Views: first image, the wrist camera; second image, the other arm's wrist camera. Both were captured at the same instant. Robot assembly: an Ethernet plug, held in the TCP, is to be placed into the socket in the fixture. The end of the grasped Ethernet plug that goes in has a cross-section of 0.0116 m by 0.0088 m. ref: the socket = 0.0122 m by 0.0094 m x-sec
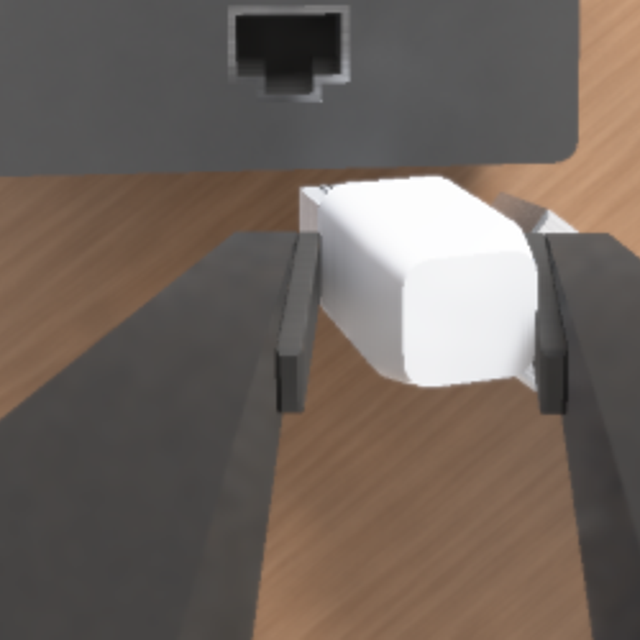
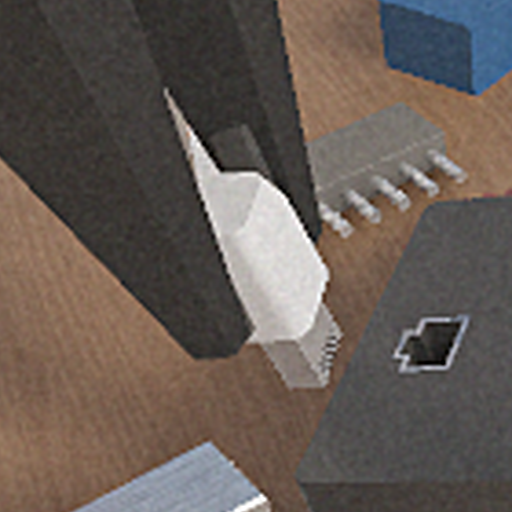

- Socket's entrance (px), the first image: (288, 44)
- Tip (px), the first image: (348, 211)
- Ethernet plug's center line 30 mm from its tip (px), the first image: (436, 287)
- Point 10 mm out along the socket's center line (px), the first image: (290, 58)
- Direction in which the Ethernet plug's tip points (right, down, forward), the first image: [-0.31, -0.07, 0.95]
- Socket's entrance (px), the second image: (435, 343)
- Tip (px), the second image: (315, 361)
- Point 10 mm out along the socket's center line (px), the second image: (418, 296)
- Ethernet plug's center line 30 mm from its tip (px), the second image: (244, 244)
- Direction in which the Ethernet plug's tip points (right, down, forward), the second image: [0.29, 0.59, 0.75]
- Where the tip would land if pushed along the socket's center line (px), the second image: (320, 372)
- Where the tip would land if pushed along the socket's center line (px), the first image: (346, 206)
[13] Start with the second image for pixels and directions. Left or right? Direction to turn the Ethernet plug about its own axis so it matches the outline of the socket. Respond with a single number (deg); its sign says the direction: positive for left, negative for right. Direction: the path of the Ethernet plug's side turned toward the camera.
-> 0
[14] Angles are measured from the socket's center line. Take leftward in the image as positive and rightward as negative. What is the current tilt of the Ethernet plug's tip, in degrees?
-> -6°
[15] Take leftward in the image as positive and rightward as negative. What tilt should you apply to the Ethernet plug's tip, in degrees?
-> 6°
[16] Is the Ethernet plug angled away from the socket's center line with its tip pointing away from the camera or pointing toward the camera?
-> Away
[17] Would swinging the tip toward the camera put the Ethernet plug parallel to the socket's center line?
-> Yes
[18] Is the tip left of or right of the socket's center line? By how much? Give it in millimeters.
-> Left, 19.9 mm
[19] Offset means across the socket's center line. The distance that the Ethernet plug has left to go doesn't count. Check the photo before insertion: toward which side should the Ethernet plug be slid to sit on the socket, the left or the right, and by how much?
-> The right, 19.9 mm
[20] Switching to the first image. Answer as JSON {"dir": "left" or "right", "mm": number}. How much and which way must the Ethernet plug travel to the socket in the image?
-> {"dir": "left", "mm": 6.7}
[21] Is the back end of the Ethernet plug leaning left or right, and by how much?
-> Right, 13°
